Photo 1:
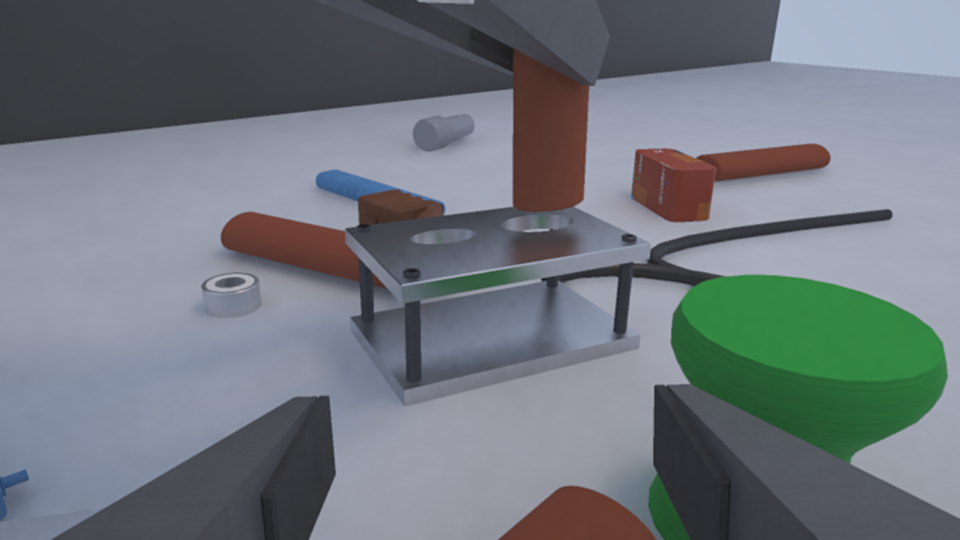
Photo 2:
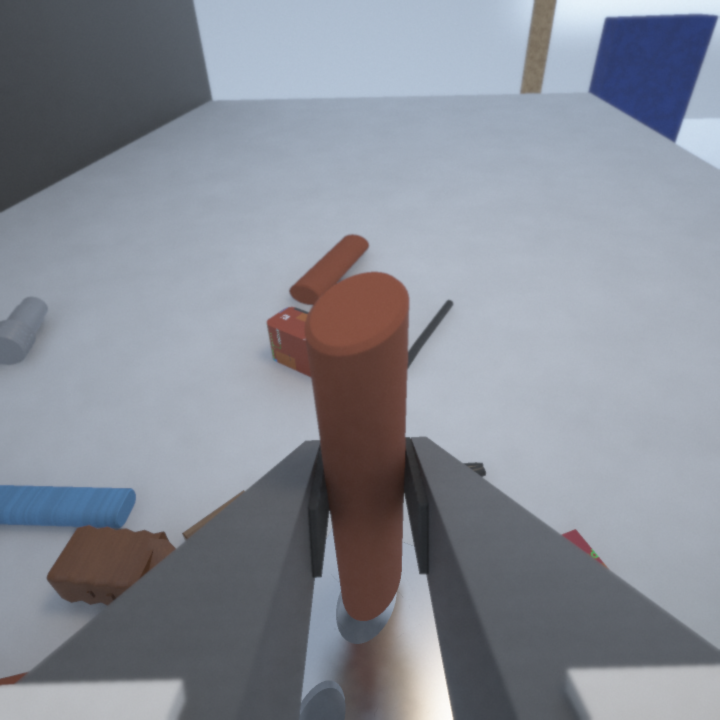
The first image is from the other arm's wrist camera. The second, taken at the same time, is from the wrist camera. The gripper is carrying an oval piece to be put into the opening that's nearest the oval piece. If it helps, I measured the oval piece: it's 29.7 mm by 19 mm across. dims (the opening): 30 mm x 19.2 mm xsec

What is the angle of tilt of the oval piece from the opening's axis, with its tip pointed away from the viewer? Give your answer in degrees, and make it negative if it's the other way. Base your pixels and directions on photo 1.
1
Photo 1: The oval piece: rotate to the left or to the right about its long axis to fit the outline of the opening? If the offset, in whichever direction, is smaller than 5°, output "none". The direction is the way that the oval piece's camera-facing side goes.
none
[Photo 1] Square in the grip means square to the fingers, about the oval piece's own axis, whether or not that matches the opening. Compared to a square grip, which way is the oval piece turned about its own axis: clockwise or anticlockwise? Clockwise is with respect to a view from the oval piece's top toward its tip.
Clockwise
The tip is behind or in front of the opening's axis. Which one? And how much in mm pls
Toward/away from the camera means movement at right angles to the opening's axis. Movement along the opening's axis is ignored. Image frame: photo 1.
1.6 mm behind
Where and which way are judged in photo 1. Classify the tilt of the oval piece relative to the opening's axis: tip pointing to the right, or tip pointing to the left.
Right
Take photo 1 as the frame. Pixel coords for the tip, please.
x=548, y=203
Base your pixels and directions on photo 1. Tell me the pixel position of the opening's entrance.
x=537, y=222
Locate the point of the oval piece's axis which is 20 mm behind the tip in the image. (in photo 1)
x=549, y=151
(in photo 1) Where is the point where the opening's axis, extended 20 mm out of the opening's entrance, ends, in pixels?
x=540, y=171
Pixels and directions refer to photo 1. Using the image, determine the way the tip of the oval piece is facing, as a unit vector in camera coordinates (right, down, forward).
[0.01, 0.92, 0.39]
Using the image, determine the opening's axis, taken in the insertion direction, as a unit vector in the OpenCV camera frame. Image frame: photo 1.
[-0.02, 0.93, 0.37]
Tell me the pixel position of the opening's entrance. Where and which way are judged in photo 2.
x=366, y=598
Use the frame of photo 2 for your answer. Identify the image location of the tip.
x=372, y=578
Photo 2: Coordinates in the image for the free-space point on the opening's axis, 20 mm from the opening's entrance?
x=365, y=568
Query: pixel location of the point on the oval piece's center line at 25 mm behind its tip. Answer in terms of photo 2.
x=370, y=539
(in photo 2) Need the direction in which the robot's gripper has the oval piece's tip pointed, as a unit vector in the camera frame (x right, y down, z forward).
[0.04, 0.78, 0.63]
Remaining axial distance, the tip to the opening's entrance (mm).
7.1 mm
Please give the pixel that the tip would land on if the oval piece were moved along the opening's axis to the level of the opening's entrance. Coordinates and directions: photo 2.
x=372, y=588
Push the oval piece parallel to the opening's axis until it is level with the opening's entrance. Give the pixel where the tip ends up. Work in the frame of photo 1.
x=547, y=221
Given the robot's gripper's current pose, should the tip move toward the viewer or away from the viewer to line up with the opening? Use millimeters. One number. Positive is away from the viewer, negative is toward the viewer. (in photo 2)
-3.4
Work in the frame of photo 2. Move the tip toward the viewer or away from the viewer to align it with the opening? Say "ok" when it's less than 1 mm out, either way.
Toward
